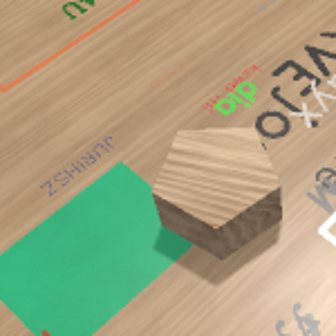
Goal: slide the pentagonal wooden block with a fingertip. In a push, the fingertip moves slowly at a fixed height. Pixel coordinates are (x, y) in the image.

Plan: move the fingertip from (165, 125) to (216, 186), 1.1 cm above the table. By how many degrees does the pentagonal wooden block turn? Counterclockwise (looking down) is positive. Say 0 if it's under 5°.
0
